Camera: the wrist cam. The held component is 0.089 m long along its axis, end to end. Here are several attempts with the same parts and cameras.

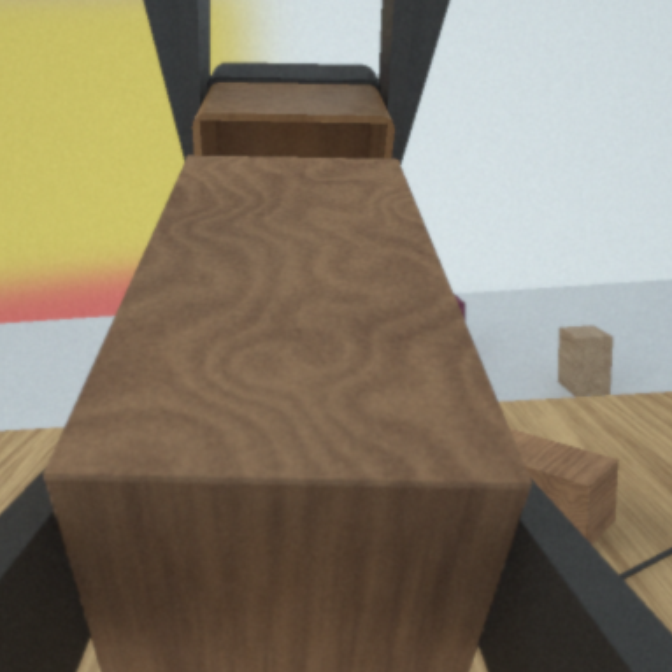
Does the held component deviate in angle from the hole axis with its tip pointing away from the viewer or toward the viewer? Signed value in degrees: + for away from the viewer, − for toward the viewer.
0

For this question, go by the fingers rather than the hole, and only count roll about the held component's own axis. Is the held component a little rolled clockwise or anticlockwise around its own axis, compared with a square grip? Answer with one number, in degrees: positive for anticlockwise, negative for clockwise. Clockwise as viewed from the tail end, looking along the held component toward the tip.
0

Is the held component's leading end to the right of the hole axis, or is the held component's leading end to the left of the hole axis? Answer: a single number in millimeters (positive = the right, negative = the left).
0.0

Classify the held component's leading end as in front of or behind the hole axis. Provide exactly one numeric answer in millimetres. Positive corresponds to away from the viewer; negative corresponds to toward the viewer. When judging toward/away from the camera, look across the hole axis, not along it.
0.0

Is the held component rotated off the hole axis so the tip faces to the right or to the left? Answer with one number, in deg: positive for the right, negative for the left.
0
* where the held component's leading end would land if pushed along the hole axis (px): (291, 209)

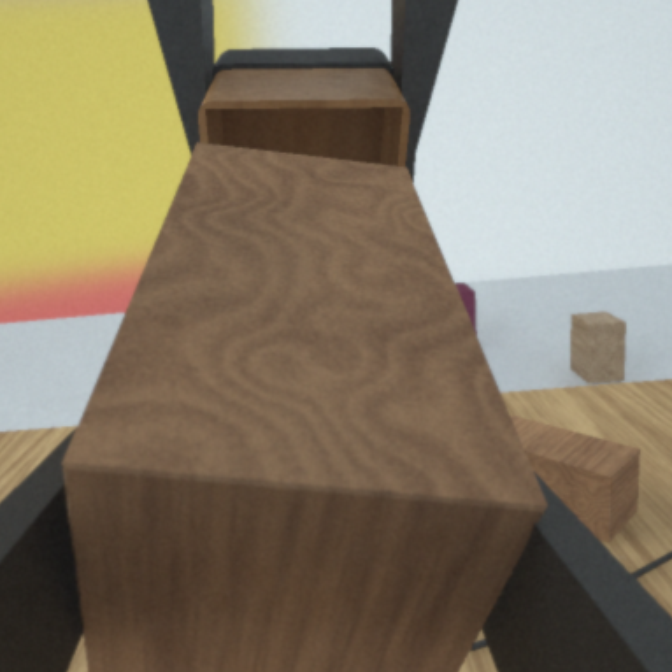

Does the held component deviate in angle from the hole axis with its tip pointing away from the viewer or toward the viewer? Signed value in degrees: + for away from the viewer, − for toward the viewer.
0

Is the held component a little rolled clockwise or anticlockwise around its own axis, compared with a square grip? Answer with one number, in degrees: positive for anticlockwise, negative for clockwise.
-6

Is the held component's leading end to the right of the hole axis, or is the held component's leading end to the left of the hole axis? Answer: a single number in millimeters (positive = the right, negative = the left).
-3.3

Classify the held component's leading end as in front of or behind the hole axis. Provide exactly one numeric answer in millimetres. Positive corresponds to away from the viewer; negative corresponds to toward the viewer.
3.7

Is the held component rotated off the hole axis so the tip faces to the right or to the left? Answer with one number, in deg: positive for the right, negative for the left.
0
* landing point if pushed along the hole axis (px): (290, 213)

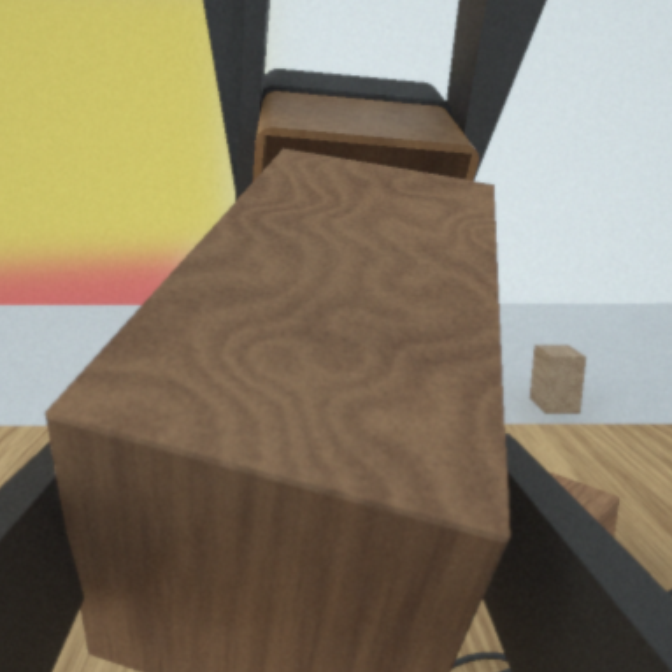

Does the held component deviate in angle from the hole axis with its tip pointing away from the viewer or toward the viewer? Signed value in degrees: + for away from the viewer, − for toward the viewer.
4

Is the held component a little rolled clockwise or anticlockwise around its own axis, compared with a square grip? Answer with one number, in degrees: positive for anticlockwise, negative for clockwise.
-4

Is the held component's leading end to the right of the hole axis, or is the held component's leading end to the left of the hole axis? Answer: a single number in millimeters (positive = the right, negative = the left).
2.8

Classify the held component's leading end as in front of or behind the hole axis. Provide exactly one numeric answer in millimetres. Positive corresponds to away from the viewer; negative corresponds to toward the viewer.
2.0

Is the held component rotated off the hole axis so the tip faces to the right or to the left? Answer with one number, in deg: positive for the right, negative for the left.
14
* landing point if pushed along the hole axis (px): (366, 243)

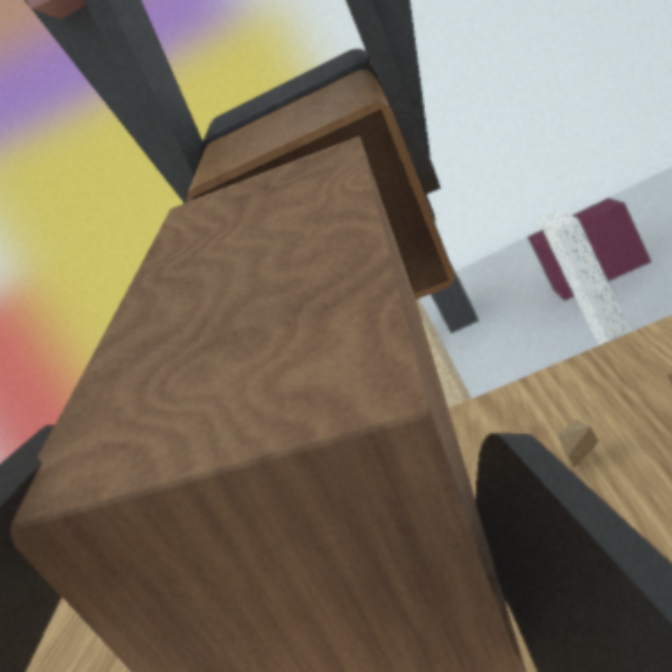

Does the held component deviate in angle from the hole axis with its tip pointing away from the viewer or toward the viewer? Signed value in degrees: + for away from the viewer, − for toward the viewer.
2

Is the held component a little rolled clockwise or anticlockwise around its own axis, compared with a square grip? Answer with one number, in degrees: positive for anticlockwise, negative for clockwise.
23

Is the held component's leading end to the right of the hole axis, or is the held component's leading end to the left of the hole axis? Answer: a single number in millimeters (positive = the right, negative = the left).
-6.4

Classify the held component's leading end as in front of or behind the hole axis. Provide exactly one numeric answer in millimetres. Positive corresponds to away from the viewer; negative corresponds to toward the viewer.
2.8

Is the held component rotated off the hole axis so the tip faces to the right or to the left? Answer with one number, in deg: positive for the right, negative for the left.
1
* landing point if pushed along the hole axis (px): (299, 252)

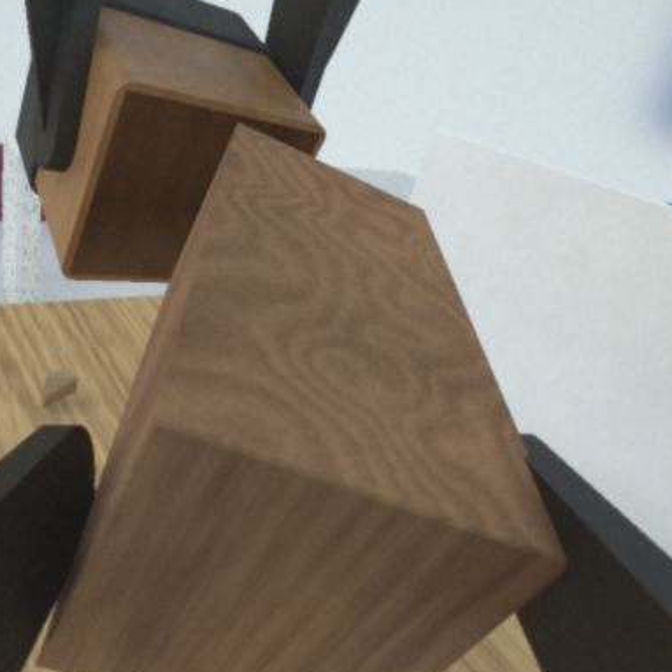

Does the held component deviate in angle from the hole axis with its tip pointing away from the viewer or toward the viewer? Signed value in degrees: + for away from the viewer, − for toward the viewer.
27

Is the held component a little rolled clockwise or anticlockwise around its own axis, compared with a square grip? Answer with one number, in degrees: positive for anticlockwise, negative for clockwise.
-25

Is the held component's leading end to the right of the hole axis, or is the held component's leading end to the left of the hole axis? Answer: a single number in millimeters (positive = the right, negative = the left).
13.3

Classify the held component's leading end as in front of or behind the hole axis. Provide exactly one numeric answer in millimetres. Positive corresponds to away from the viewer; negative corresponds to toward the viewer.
14.6

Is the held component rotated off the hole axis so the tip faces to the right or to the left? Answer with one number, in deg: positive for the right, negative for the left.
16
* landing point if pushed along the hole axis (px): (266, 213)

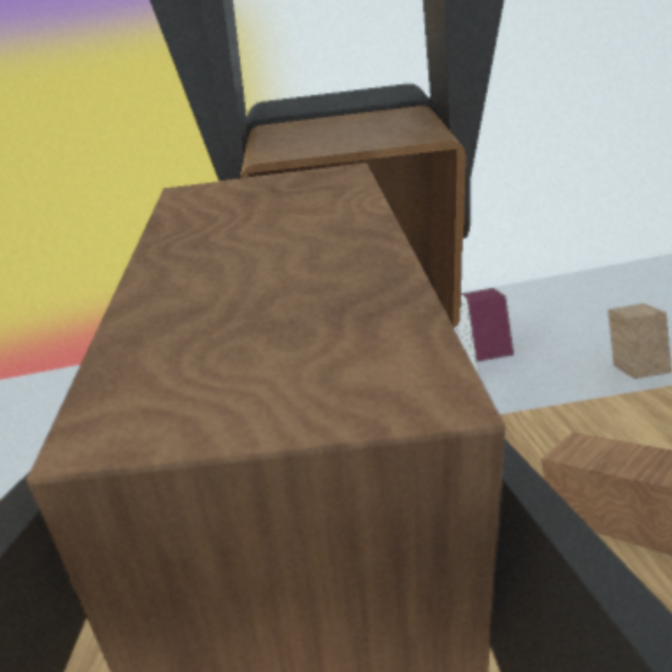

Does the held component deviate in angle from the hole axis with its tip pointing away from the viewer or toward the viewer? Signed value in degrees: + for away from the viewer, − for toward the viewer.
2

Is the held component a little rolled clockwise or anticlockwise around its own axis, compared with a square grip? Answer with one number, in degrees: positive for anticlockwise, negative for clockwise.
8

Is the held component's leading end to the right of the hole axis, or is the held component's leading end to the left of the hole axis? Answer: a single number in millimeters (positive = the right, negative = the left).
-19.3

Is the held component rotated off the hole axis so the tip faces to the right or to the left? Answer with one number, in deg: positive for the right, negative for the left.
-2
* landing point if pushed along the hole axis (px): (277, 261)

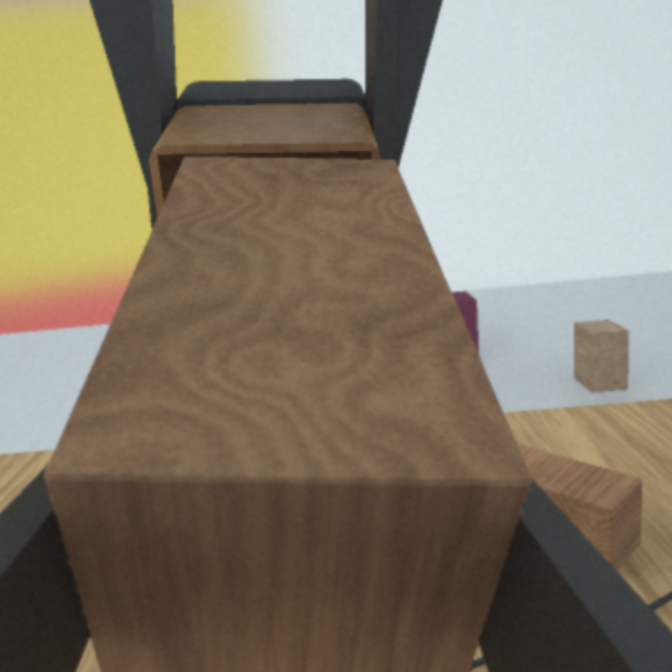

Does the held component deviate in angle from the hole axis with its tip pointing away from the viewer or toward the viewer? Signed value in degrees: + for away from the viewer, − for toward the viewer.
0

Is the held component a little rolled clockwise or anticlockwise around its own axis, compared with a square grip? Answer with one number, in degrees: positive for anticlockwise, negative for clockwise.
0

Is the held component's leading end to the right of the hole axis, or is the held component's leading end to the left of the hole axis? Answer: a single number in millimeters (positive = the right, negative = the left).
4.7

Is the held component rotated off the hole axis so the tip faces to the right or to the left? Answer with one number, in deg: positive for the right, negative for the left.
0
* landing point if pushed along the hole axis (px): (288, 249)

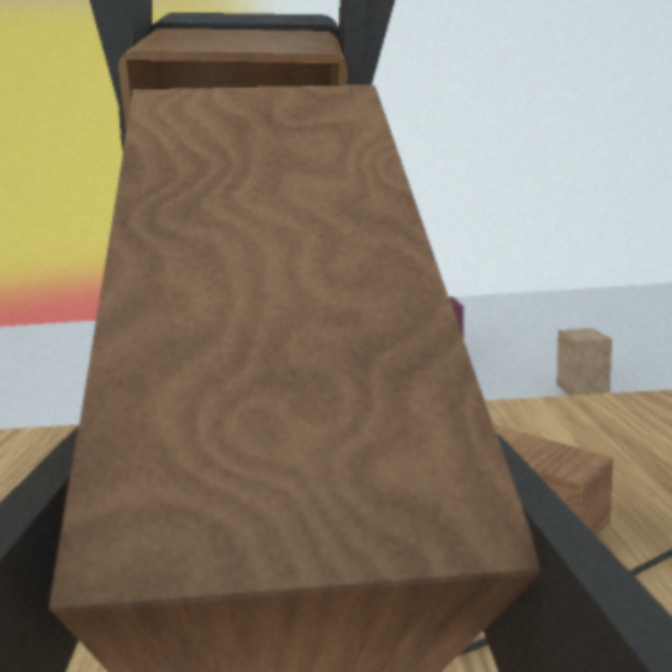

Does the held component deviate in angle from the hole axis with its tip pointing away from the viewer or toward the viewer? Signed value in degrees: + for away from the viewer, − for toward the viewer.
-15

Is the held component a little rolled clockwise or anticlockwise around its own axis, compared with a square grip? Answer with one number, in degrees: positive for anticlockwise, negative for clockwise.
-1

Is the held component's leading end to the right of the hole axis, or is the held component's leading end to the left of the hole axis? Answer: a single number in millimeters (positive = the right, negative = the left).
5.5

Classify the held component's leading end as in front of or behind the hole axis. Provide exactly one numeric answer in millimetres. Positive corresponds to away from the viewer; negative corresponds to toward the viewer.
-2.7

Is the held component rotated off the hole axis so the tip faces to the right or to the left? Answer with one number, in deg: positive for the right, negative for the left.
-9
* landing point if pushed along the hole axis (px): (261, 159)
